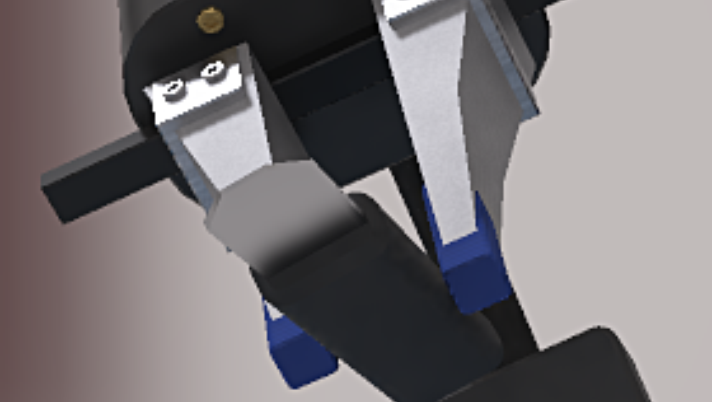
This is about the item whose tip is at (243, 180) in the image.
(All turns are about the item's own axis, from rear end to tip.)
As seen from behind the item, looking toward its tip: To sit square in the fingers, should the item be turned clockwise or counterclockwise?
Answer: counterclockwise
